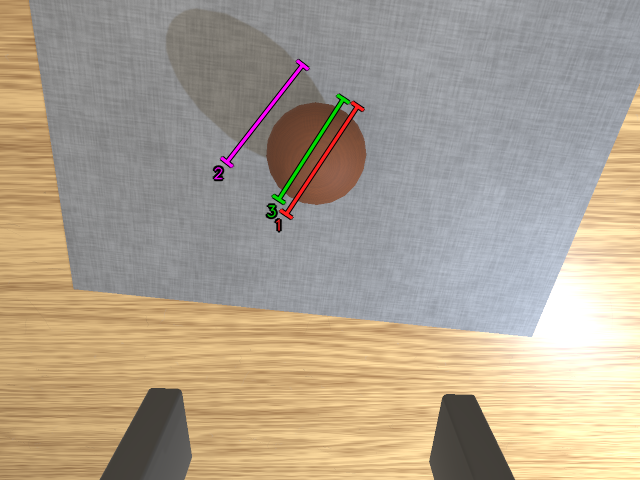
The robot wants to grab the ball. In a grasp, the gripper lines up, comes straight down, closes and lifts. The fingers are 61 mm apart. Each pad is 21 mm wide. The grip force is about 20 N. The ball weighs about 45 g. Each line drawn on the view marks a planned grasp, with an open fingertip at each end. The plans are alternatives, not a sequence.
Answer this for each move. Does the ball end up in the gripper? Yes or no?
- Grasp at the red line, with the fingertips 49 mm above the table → No
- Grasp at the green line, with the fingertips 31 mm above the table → Yes
